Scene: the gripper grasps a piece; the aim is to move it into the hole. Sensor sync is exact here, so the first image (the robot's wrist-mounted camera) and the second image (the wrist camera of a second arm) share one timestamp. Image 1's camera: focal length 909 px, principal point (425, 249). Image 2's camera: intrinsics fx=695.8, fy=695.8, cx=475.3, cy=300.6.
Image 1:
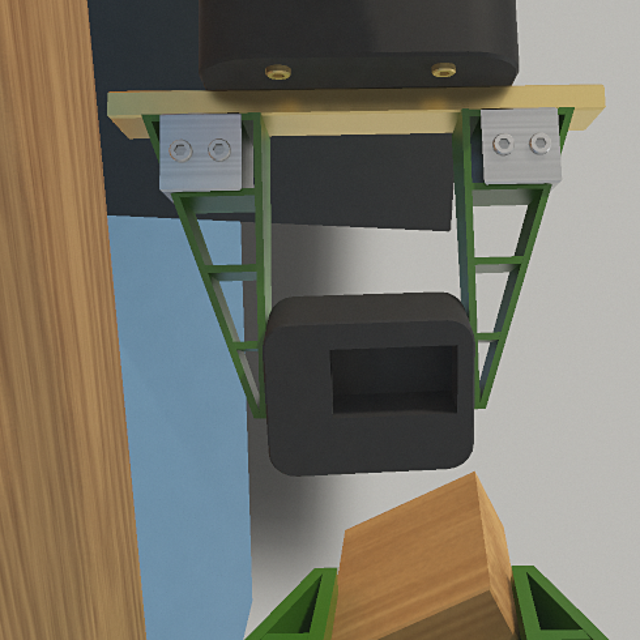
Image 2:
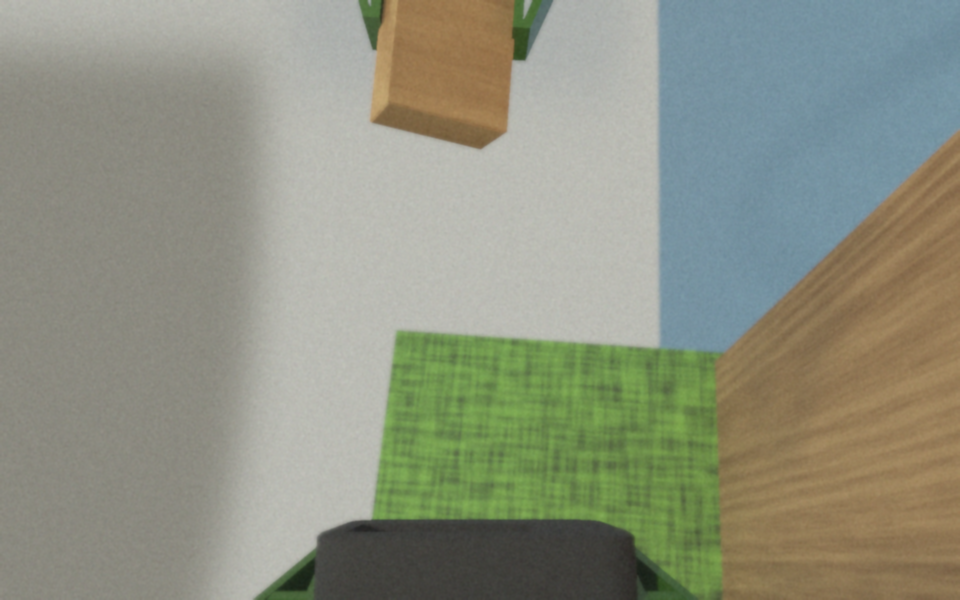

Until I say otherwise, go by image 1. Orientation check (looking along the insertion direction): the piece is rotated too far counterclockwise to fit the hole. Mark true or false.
True
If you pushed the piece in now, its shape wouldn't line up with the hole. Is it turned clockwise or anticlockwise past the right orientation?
It's turned anticlockwise past it.
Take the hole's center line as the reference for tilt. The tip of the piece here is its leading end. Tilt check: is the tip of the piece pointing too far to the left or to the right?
right
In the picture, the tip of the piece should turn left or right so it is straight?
left
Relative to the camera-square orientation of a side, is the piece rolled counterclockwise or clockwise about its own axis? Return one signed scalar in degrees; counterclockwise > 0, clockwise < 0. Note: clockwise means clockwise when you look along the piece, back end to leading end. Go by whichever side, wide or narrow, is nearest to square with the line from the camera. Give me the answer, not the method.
+25
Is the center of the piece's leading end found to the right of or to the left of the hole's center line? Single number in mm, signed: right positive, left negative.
+2
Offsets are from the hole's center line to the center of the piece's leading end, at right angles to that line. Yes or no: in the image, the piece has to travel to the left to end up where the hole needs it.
Yes
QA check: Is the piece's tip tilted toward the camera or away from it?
The tip is tilted 6° away from the camera.
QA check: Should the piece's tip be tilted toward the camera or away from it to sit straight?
The tip should be tilted 6° toward the camera.
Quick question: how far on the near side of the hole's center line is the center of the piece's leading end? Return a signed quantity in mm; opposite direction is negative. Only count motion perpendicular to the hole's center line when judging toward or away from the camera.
+7
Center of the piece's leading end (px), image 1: (424, 527)
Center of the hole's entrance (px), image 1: (394, 382)
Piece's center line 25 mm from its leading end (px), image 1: (425, 638)
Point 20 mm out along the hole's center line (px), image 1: (400, 428)
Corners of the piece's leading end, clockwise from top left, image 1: (345, 529), (474, 470), (503, 526), (375, 583)
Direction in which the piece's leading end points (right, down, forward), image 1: [-0.01, -0.20, 0.98]
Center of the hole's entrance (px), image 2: (442, 527)
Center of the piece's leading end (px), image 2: (438, 128)
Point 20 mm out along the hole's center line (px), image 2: (443, 392)
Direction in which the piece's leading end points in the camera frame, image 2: [-0.08, 0.99, -0.14]
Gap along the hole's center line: 61 mm
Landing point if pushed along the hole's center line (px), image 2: (432, 531)
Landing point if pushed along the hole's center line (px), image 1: (399, 351)
